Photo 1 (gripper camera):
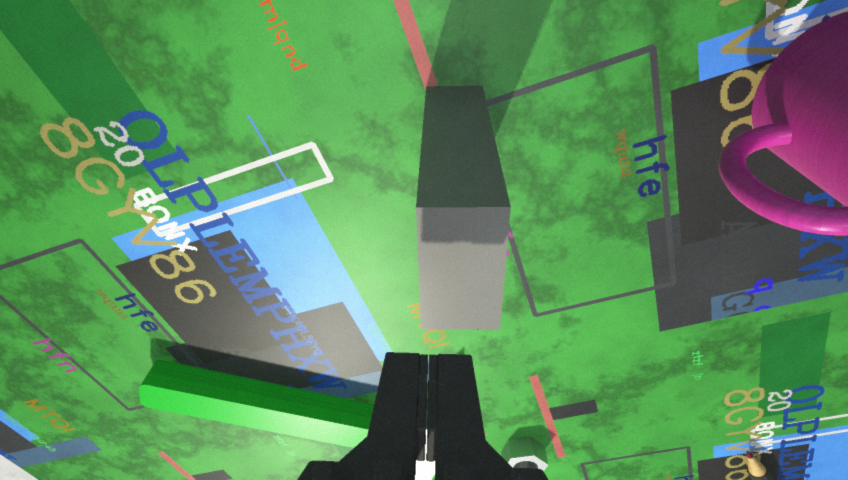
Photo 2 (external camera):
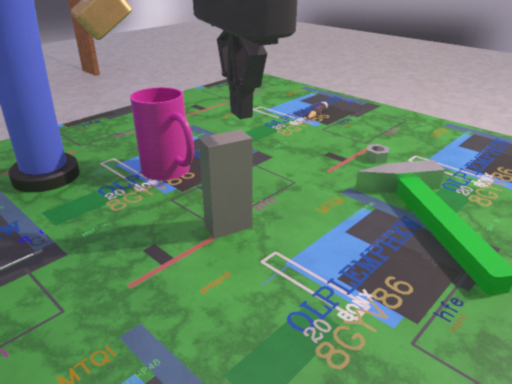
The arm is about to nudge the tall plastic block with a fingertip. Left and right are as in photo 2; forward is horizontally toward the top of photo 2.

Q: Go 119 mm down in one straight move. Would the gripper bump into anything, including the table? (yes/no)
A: yes
